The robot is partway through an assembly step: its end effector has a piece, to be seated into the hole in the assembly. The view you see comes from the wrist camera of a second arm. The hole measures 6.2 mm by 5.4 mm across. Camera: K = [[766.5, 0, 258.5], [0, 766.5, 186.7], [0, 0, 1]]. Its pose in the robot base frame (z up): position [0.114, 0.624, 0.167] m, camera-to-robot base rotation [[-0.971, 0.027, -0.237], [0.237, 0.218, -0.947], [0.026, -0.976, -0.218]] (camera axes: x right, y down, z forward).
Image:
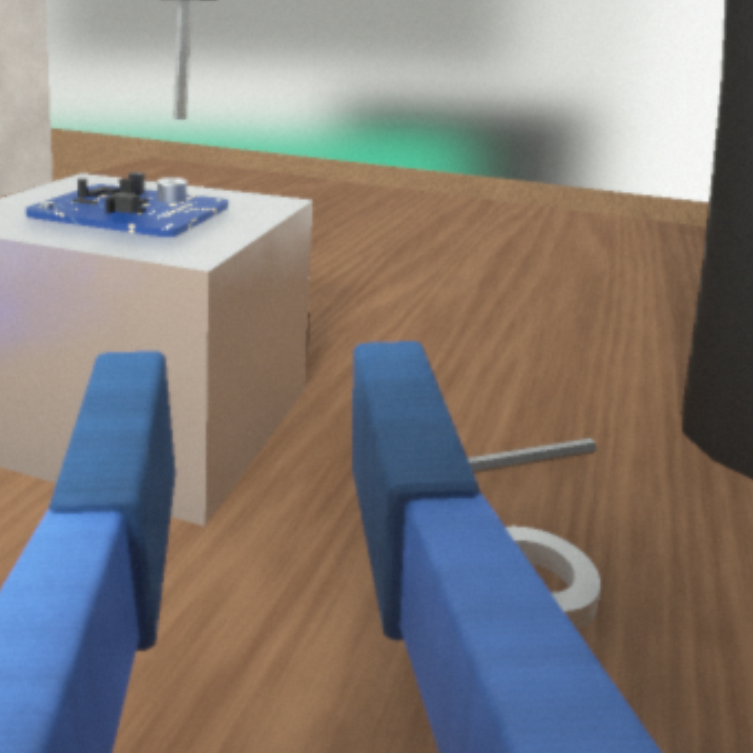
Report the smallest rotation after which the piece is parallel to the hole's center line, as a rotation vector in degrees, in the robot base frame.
[-1, 3, 0]

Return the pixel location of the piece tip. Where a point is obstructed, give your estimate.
(179, 118)

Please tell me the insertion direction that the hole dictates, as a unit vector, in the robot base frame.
[0.00, 0.00, -1.00]

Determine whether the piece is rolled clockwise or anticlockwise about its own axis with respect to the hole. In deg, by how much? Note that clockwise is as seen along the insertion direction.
Can't tell exactly from this view: somewhere between 53° clockwise and 20° anticlockwise. I'd look again from closer, or from another side.

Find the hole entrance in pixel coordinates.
(172, 180)

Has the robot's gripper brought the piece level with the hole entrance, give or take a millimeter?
no

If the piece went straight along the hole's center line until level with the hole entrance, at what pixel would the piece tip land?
(179, 179)

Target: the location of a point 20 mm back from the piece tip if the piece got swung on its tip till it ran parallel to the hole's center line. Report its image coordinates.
(180, 69)

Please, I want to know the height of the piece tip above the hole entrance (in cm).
2.50 cm

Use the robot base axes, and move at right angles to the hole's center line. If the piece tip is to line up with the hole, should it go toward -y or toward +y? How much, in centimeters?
Hard to tell from this view: somewhere between 0.80 cm -y and 0.80 cm +y. I'd look again from closer, or from another side.

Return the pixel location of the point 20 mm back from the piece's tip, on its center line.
(182, 69)

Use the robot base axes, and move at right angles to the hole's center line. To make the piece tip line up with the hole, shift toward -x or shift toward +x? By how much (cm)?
+x, 0.35 cm

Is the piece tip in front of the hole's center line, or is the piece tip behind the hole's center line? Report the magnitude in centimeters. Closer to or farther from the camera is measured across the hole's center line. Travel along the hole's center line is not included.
Can't tell exactly from this view: somewhere between 1.10 cm in front and 0.70 cm behind. I'd look again from closer, or from another side.

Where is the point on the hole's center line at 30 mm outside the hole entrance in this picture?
(172, 107)

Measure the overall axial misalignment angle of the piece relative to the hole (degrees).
3°
